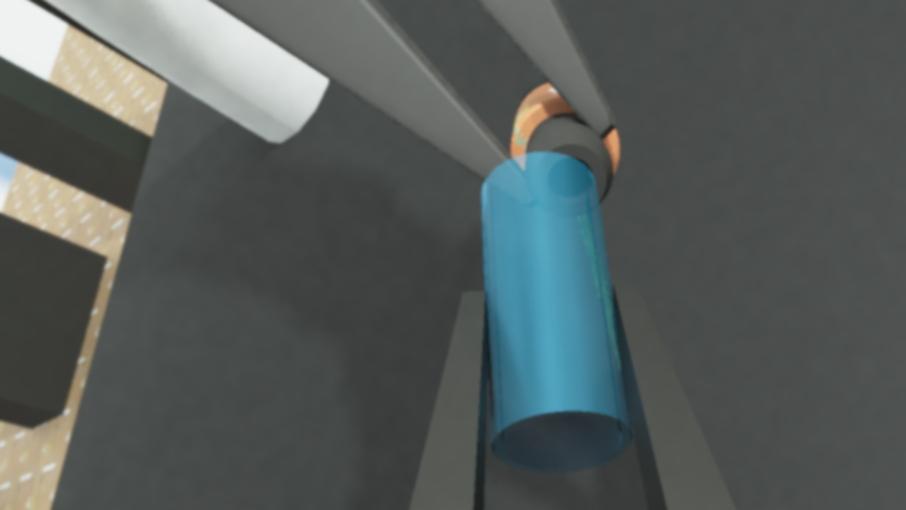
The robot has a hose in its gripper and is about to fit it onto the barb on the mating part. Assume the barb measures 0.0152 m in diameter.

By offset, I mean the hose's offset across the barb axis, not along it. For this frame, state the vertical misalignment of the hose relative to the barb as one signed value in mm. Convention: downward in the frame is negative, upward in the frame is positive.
-0.9 mm

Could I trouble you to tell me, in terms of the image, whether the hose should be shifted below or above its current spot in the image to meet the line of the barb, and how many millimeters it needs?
Above, 0.9 mm

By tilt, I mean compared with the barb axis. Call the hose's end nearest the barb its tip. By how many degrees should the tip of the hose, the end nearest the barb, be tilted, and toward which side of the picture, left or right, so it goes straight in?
4° to the right

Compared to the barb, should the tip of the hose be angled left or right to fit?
Right.

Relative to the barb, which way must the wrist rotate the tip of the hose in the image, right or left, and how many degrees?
Right, 4 degrees

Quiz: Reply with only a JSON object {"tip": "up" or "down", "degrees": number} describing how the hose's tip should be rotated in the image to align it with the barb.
{"tip": "down", "degrees": 34}

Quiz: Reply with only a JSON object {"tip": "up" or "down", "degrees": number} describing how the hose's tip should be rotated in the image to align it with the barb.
{"tip": "down", "degrees": 34}

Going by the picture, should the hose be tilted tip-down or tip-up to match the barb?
tip-down

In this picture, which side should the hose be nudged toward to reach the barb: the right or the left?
It should be nudged toward the right.
